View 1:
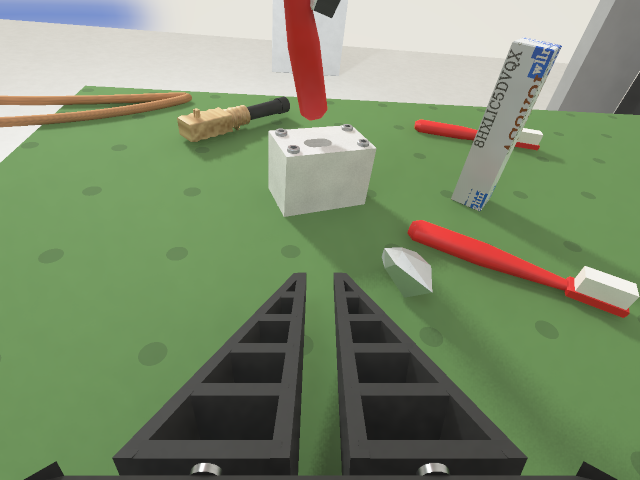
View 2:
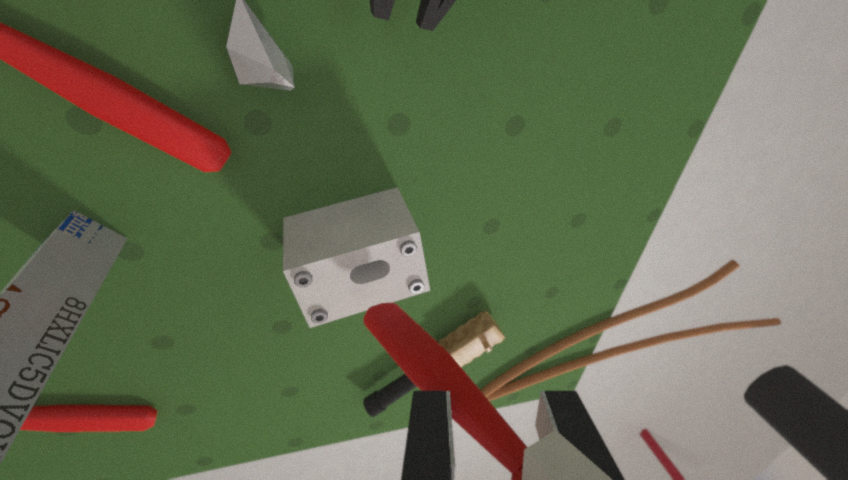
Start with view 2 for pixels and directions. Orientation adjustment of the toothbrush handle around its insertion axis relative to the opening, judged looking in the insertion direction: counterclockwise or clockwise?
counterclockwise
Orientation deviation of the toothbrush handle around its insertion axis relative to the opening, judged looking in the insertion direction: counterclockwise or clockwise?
clockwise
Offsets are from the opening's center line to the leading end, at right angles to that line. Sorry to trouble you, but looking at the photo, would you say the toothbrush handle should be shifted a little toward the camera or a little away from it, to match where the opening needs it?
toward
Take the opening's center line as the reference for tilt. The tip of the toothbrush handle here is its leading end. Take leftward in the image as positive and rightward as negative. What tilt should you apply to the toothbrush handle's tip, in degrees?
-17°
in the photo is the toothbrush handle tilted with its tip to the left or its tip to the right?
left
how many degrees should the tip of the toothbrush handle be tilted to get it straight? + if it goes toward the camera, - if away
+12°
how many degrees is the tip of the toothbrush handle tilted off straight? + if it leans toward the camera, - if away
-12°
